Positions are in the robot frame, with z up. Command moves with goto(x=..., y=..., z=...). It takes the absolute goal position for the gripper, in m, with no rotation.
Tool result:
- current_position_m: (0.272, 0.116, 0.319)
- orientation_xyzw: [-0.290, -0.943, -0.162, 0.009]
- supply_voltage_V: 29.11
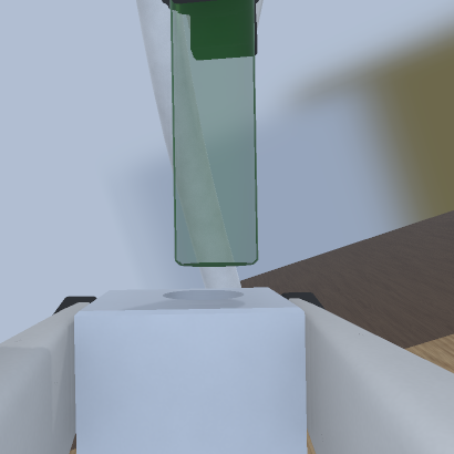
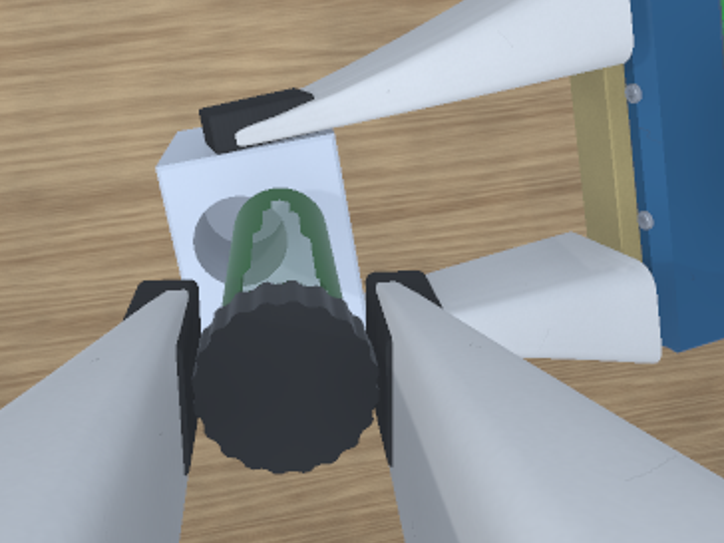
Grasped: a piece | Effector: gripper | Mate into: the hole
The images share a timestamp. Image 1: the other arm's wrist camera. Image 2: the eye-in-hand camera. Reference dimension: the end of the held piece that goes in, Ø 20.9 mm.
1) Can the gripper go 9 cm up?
goto(x=0.272, y=0.116, z=0.409)
